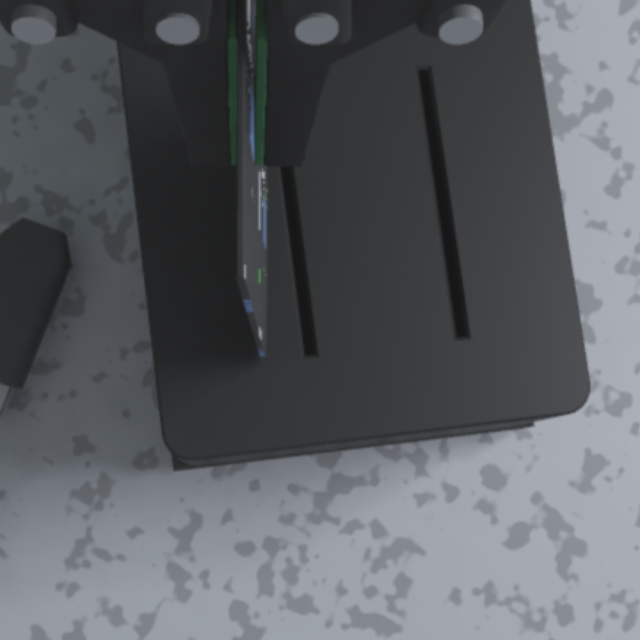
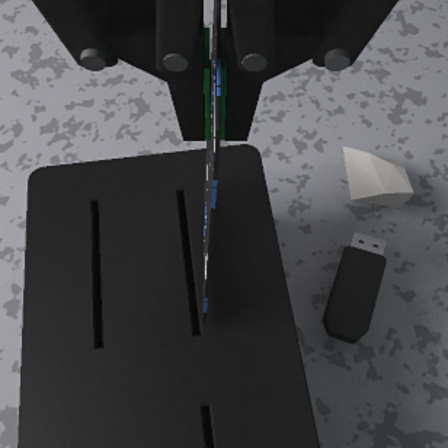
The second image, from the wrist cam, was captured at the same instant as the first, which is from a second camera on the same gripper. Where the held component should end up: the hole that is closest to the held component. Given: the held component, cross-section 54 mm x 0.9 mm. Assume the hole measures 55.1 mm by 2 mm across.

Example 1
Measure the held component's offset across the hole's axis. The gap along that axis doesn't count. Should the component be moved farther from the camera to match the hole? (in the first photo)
Yes

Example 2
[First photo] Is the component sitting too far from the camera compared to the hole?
No

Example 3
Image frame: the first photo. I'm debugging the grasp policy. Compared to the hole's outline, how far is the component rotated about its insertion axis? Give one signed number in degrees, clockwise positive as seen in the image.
7°

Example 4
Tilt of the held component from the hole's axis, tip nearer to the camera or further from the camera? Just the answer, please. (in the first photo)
further
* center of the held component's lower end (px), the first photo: (264, 224)
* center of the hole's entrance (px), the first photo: (292, 218)
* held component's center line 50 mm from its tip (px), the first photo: (254, 142)
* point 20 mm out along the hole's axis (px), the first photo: (299, 188)
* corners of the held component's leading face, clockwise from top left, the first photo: (262, 97), (266, 97), (266, 354), (261, 354)
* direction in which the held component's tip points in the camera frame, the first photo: [0.05, 0.08, 1.00]
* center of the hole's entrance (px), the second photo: (188, 257)
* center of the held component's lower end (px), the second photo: (205, 249)
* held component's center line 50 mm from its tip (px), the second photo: (211, 148)
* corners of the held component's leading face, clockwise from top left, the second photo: (204, 187), (207, 187), (205, 320), (202, 320)
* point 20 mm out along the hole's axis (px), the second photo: (184, 224)
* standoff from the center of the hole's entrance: 1.7 mm
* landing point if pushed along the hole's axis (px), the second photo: (205, 252)
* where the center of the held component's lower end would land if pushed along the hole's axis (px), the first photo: (263, 227)
